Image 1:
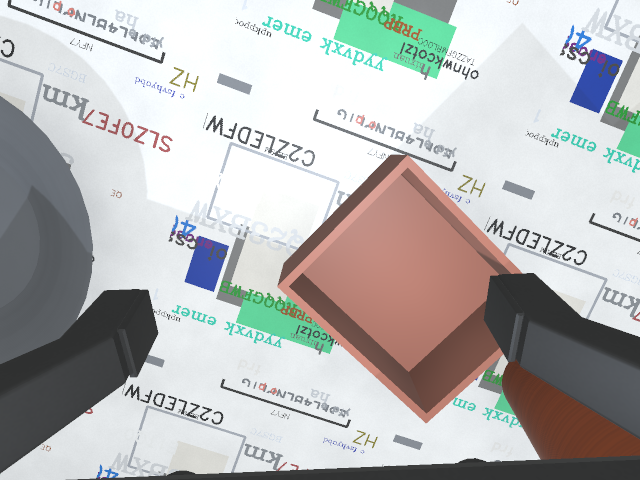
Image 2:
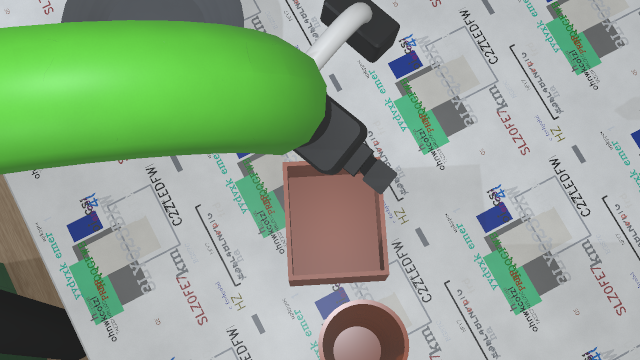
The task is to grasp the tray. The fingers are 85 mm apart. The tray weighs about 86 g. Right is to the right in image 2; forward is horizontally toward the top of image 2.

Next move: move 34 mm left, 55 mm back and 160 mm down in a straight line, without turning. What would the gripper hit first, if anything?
The tray
